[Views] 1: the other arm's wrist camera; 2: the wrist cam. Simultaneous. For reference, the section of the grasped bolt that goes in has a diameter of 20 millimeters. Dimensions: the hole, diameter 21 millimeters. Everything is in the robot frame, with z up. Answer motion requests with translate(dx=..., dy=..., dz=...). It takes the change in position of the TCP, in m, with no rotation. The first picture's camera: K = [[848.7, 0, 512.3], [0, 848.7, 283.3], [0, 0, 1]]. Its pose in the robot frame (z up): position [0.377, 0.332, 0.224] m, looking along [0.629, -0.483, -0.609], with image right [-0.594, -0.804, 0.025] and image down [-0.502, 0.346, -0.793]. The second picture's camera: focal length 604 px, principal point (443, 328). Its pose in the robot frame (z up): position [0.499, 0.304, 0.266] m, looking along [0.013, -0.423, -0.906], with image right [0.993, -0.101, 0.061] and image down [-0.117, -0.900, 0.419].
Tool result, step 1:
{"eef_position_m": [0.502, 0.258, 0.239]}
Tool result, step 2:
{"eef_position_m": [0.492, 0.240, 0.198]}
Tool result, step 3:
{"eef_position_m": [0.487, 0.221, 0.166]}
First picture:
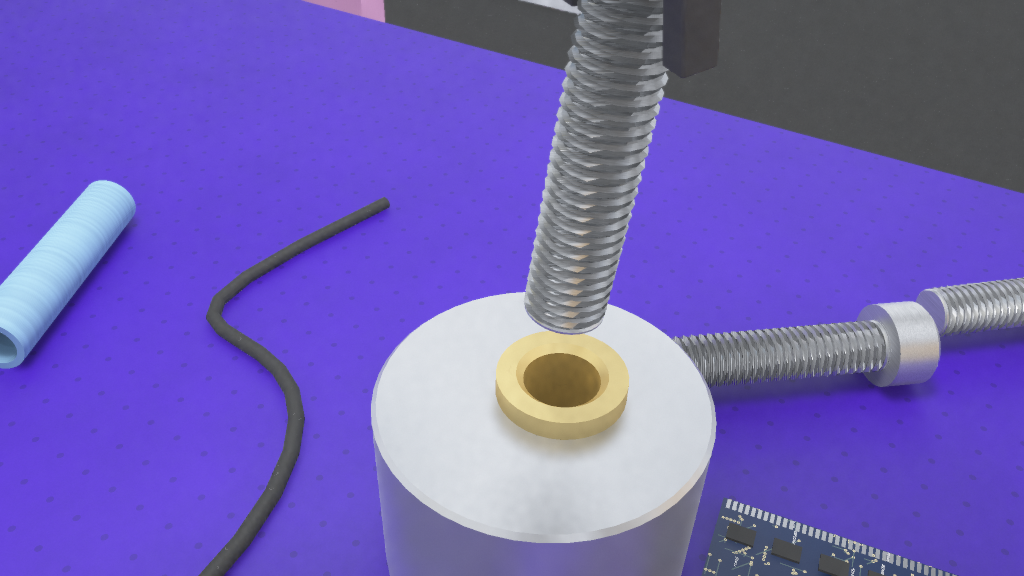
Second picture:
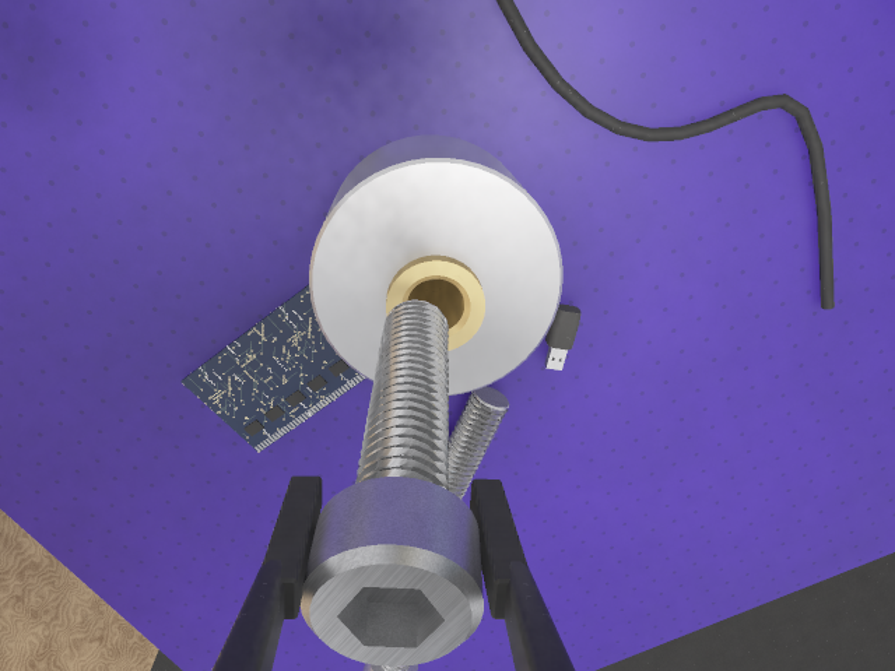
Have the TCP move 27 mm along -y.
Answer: translate(dx=0.000, dy=-0.027, dz=0.000)
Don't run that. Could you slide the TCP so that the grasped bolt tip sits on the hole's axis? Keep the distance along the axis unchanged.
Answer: translate(dx=0.007, dy=-0.008, dz=0.000)
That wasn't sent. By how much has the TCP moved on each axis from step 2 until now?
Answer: [-0.005, -0.019, -0.032]
